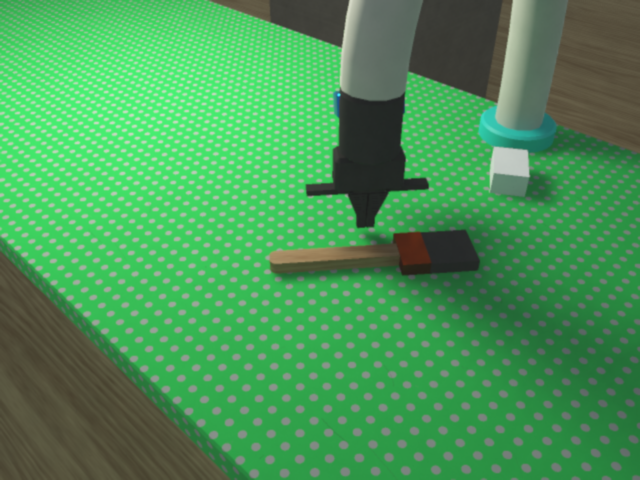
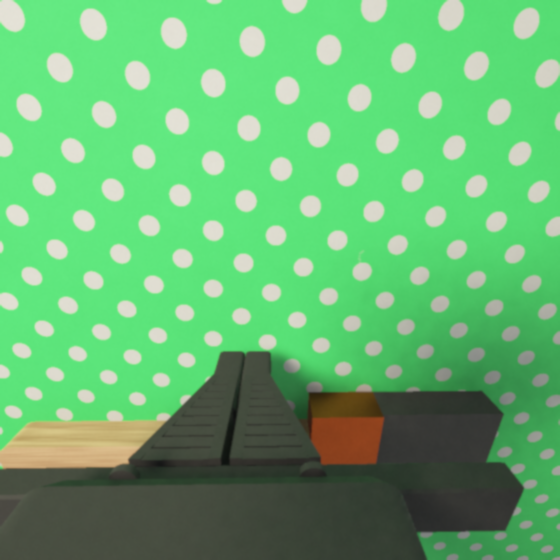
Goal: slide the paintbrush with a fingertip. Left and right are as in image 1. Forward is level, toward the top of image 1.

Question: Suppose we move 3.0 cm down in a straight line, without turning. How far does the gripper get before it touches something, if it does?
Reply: About 0.9 cm
